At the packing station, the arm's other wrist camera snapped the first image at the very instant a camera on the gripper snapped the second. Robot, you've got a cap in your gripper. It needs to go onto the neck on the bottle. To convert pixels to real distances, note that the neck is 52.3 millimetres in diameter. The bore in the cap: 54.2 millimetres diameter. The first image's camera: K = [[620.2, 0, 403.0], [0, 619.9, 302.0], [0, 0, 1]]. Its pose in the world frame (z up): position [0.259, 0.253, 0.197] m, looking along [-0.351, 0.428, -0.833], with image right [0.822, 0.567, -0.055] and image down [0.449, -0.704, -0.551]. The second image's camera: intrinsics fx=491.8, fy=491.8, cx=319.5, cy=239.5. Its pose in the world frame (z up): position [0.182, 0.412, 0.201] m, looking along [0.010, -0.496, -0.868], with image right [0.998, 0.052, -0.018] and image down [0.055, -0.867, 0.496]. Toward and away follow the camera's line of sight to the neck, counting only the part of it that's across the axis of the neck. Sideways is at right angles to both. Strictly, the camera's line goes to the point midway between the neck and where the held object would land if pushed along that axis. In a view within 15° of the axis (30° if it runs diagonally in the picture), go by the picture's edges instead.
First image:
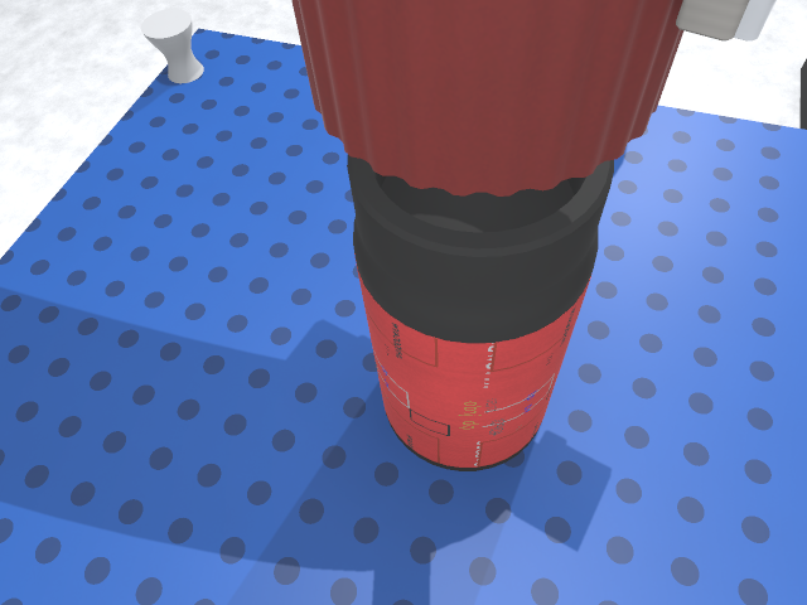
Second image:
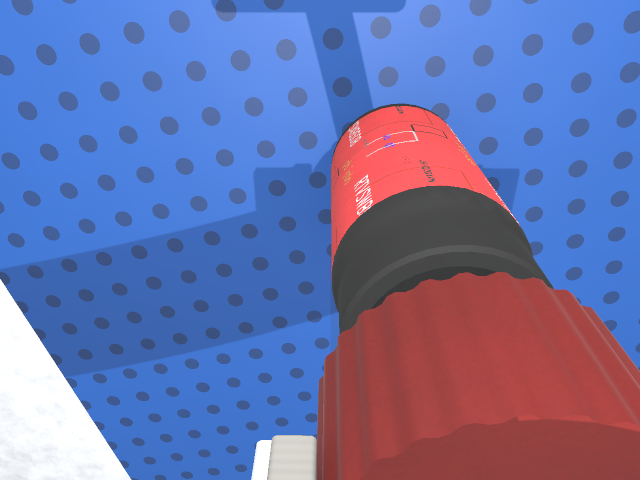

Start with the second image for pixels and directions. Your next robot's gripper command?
Shift the cap 0.13 cm away from the camera. Then guide it straight on.
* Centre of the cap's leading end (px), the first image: (481, 70)
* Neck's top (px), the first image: (478, 148)
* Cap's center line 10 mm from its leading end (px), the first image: (485, 16)
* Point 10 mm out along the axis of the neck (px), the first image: (481, 106)
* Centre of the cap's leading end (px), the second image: (463, 393)
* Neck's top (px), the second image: (449, 342)
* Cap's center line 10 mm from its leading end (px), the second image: (476, 433)
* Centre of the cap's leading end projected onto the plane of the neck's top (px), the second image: (446, 338)
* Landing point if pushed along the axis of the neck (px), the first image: (477, 143)

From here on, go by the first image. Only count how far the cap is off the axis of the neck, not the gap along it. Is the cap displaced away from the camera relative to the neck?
Yes
